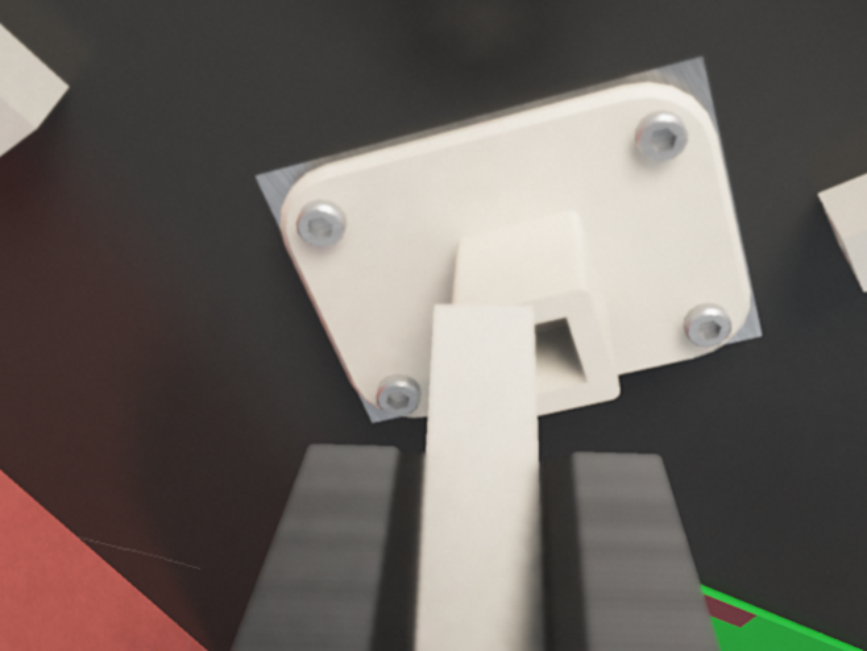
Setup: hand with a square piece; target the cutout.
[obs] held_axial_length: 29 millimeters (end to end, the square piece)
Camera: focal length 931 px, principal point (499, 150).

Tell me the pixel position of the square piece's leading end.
(483, 332)
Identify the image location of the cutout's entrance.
(535, 359)
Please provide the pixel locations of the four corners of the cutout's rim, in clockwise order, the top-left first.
(482, 336), (566, 316), (588, 382), (506, 400)
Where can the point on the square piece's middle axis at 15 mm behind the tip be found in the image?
(481, 504)
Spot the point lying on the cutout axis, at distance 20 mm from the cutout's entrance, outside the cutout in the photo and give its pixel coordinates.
(542, 527)
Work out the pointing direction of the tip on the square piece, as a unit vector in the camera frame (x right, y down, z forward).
[0.00, -0.73, 0.68]
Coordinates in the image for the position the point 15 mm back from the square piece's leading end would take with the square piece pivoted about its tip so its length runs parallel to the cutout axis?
(477, 463)
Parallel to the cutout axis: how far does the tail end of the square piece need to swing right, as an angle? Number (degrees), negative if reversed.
0
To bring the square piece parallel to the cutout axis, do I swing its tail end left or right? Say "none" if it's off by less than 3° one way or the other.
none
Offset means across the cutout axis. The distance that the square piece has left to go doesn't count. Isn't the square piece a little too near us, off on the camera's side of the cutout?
Yes
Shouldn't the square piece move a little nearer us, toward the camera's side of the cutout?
No
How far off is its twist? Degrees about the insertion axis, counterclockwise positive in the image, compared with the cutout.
-18
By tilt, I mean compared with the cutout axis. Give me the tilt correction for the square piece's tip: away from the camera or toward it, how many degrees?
Away from the camera, 20°
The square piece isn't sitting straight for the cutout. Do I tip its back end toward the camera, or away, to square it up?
Toward
